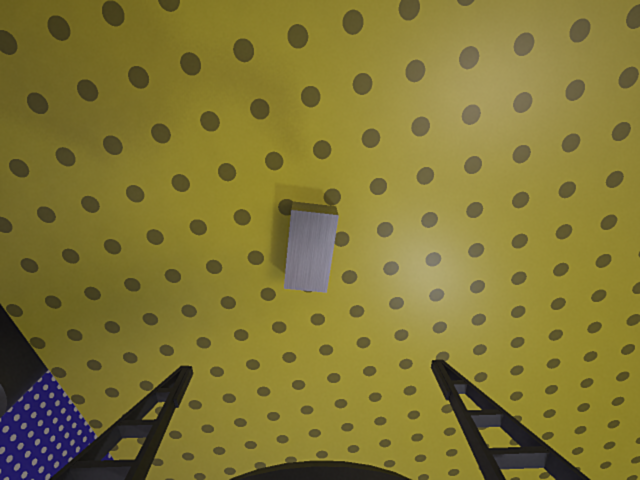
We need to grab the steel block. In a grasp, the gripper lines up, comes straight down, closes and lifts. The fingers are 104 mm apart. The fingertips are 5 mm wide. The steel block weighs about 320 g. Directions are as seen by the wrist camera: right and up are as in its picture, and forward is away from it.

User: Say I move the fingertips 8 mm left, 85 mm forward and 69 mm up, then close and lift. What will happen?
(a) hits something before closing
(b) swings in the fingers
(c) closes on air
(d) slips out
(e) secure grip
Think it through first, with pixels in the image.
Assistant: Open fingertips: (230, 221) and (378, 220)
Their height above the table: 11 mm
Way in: clear.
The fingers overlap it by 11 mm from their tips.
Width at the pads: 31 mm
Once gripped, the pads press on it head-on.
Weight: about 320 g
Center of mass: (310, 247), 21 mm horizontally from the middle of where it's gripped
The pads can hold that.
Answer: e
